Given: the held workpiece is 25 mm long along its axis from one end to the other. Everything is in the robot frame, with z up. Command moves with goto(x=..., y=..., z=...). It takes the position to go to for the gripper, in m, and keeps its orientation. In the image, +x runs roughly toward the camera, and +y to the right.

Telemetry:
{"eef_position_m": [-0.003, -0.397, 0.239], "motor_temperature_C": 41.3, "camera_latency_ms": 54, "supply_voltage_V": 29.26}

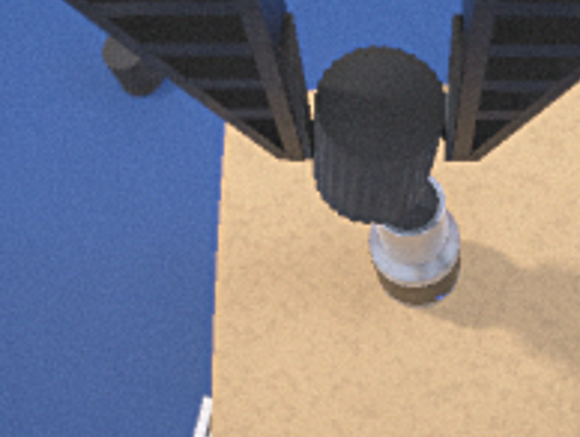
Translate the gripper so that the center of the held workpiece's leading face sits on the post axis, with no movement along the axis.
goto(x=-0.001, y=-0.391, z=0.239)

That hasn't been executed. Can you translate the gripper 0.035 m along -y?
goto(x=-0.003, y=-0.432, z=0.239)
